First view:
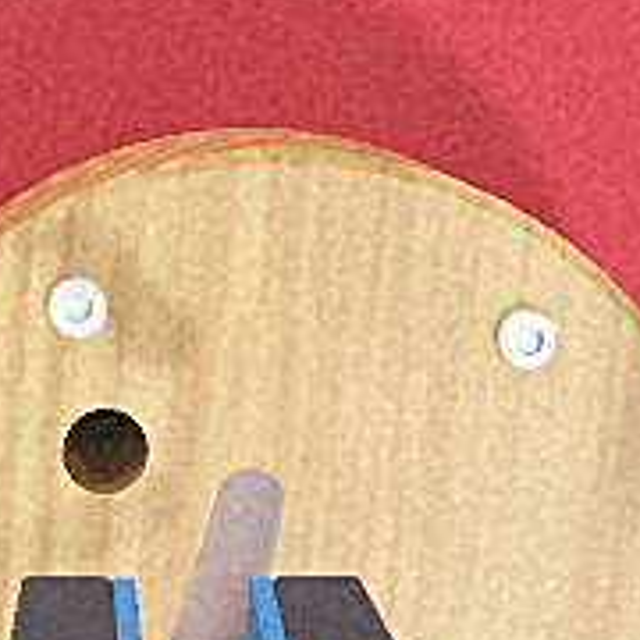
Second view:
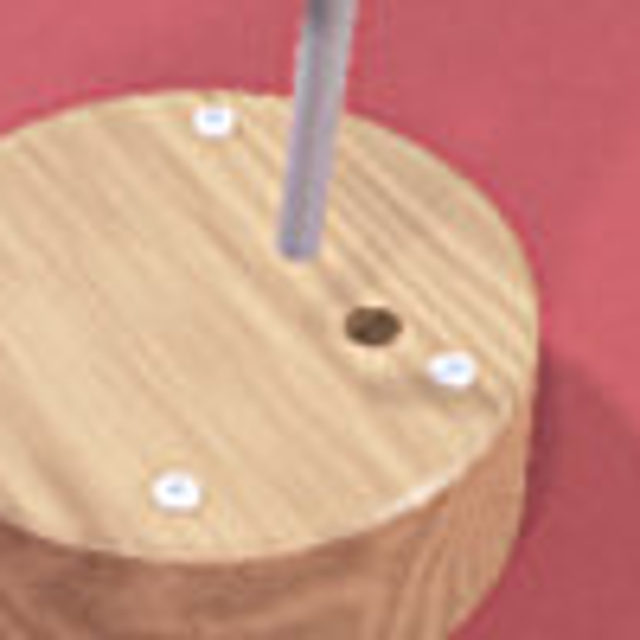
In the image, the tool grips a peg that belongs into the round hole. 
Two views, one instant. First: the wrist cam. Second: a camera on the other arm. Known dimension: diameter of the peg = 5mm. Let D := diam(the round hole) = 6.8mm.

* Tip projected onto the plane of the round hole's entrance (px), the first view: (231, 462)
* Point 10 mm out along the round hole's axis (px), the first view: (110, 475)
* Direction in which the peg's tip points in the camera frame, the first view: [0.15, -0.29, 0.94]
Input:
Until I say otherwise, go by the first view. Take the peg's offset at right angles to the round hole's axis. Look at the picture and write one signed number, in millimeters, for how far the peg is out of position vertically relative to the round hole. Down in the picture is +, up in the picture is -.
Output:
+0.8 mm
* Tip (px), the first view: (250, 501)
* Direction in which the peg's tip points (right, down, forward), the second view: [-0.06, 0.78, 0.62]
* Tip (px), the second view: (297, 248)
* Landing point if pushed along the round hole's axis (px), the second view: (295, 358)
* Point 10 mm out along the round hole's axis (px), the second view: (375, 259)
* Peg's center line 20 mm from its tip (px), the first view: (232, 573)
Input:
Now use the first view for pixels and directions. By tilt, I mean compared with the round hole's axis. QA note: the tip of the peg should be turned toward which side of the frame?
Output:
Left
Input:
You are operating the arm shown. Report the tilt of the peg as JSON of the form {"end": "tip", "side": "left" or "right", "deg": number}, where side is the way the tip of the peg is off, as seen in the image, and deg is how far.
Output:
{"end": "tip", "side": "right", "deg": 9}
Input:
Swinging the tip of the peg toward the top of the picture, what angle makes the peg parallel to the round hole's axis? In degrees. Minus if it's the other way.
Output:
-2
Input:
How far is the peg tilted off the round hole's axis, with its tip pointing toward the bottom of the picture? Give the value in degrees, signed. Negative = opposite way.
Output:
-2
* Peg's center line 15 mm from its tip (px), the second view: (313, 128)
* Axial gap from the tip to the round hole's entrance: 16.1 mm
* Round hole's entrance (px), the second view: (372, 326)
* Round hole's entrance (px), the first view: (105, 451)
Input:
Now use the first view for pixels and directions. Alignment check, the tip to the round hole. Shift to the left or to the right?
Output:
Left
